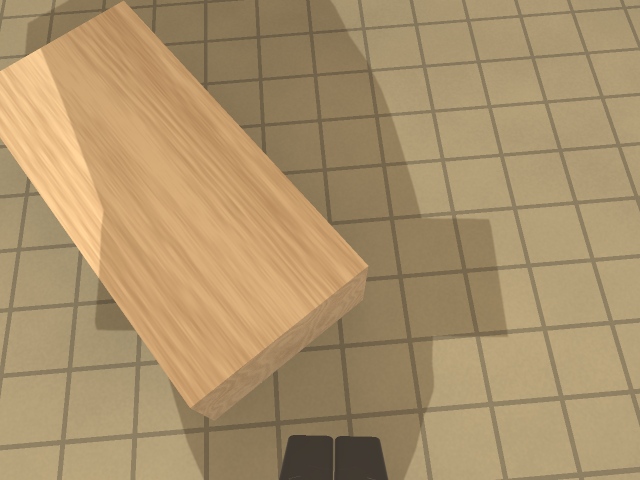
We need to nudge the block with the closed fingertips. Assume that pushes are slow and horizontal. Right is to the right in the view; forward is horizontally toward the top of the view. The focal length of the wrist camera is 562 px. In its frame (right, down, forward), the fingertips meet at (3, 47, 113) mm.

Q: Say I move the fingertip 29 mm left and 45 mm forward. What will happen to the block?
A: It slides along with almost no turn.
